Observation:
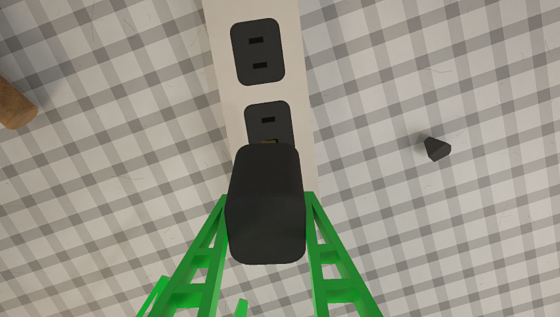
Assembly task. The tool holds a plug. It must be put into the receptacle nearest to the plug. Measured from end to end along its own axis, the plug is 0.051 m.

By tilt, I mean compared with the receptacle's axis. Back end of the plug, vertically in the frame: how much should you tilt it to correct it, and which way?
13°, up

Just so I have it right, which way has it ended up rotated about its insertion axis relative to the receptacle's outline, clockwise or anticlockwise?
Clockwise

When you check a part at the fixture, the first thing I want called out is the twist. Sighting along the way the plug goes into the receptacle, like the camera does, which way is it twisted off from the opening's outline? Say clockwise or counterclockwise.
clockwise

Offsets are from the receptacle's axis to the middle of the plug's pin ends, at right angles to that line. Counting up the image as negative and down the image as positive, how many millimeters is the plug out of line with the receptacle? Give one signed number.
+2 mm
